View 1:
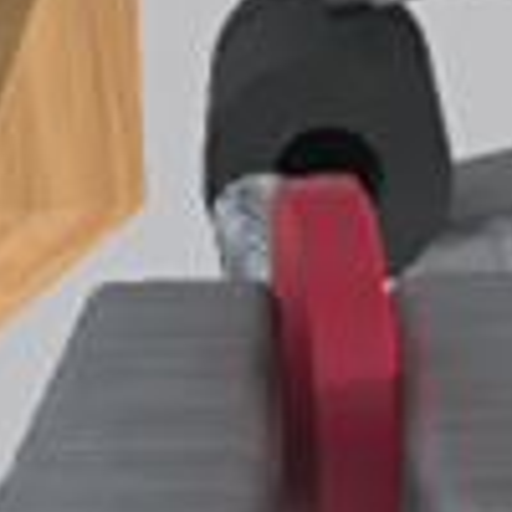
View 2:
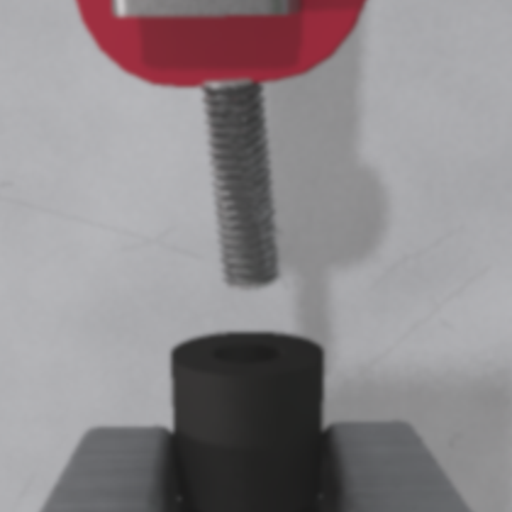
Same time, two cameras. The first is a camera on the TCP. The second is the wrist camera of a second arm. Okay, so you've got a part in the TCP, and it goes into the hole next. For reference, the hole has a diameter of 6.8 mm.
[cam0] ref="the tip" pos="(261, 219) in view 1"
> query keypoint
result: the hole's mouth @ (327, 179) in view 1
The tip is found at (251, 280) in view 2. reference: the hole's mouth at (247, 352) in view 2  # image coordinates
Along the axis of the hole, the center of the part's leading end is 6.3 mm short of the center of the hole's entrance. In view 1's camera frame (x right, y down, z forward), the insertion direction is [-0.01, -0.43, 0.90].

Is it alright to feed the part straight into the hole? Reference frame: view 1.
Not yet. Tilt the part's back end 7 degrees to the left and 4 degrees nearer to the camera, pivoting on its tip. Move the part 4.0 mm to the right. Then slide it straight in.
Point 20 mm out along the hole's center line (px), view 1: (335, 300)
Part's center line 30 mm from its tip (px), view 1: (336, 467)
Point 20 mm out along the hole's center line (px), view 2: (244, 142)
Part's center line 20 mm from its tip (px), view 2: (230, 71)
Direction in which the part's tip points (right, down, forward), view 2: [0.10, 0.85, 0.51]
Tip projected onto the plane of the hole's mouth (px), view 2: (252, 340)
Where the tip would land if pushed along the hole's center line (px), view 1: (261, 184)

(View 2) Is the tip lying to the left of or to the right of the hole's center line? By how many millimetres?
Right, 0.5 mm

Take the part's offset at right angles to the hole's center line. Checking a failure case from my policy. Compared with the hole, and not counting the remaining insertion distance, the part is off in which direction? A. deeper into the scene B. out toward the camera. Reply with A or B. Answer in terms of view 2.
A

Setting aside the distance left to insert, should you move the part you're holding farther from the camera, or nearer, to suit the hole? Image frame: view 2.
Nearer
